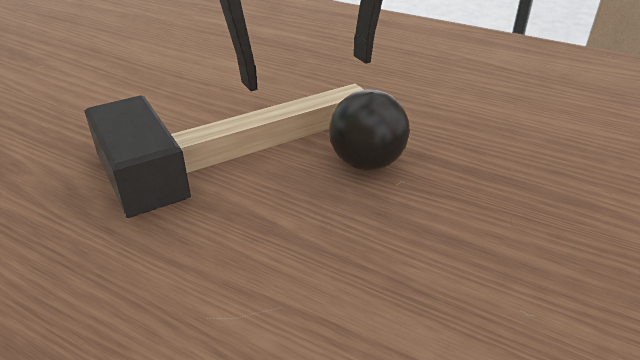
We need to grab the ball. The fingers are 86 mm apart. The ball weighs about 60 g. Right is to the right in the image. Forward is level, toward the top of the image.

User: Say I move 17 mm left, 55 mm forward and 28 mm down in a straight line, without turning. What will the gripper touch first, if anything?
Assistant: Nothing
